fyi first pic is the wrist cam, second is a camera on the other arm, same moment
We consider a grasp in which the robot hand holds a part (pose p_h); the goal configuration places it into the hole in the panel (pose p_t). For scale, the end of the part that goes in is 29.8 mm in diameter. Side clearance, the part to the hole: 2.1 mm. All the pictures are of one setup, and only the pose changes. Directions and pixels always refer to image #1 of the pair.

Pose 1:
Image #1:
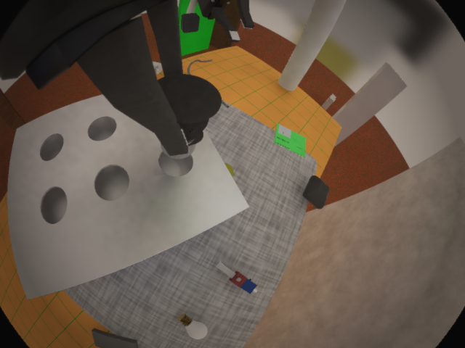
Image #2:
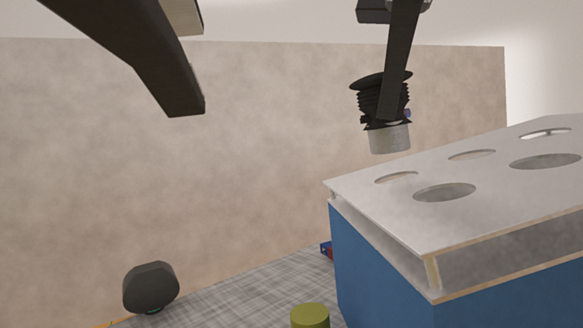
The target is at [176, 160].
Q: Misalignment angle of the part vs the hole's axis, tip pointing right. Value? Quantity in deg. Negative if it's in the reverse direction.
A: 5

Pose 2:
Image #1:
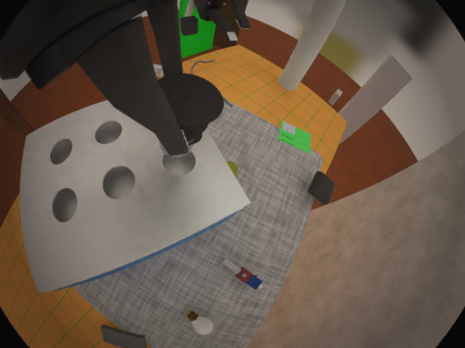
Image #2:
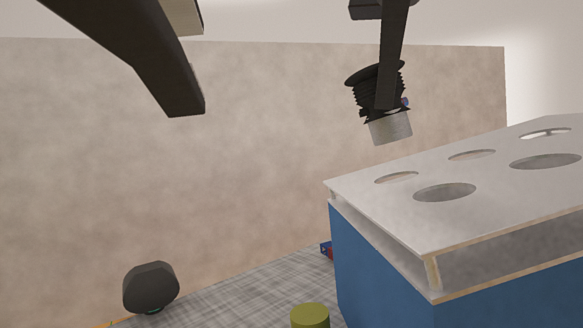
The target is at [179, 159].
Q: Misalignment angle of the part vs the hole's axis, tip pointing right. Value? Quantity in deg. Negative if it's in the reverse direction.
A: -3

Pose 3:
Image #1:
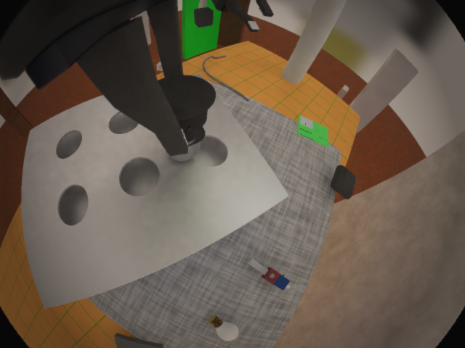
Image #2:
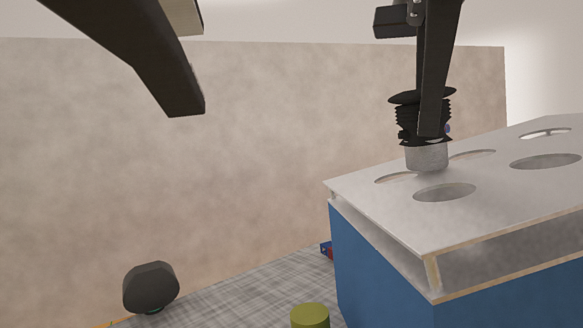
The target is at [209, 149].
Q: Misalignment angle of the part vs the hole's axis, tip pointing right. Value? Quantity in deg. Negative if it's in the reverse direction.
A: 7

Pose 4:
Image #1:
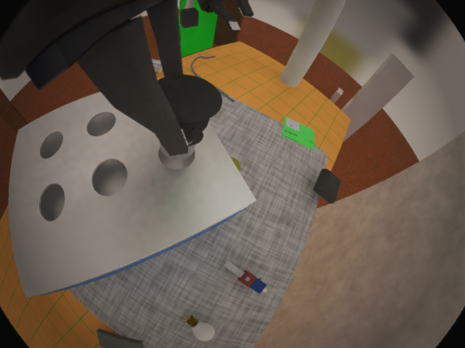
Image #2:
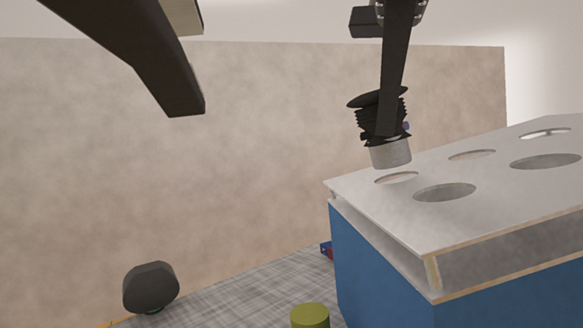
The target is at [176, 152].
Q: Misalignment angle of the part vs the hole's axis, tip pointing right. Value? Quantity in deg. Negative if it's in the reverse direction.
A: 0

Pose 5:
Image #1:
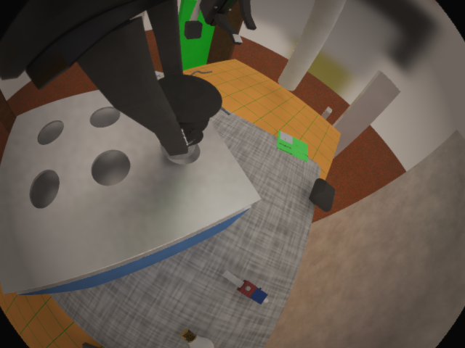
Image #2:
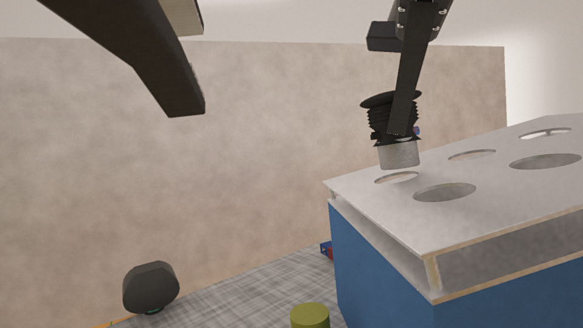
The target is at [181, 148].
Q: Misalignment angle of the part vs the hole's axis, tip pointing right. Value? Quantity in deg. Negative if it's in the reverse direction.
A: 4

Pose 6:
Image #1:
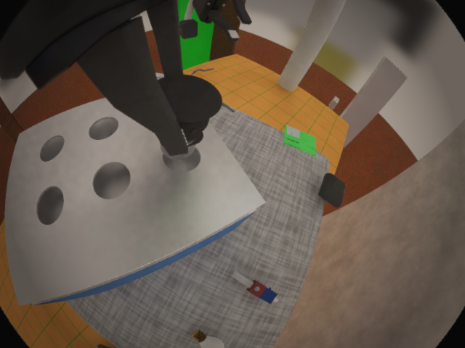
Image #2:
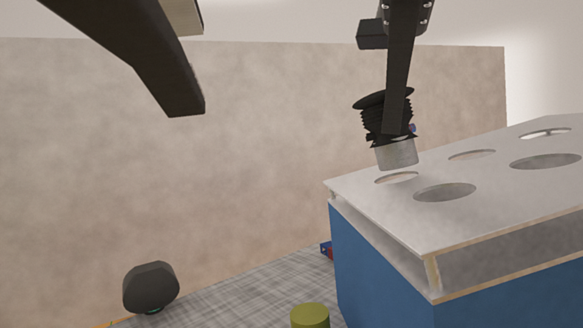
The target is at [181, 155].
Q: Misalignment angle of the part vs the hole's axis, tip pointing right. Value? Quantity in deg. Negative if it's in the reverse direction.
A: -1
